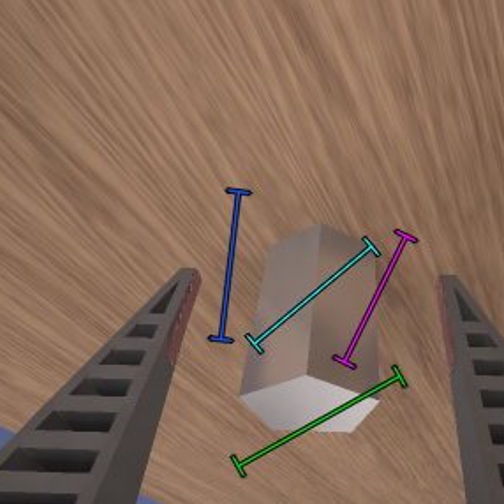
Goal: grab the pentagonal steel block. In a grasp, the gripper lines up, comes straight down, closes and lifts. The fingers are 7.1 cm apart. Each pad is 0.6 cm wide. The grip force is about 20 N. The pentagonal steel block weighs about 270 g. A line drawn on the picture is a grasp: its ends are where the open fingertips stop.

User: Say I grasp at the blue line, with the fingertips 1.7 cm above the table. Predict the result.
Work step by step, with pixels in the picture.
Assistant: Open fingertips: (221, 339) and (238, 191)
Way in: clear.
Between the pads: nothing. They close 0.7 cm to the side of it.
Answer: The fingers miss it, and close on air.
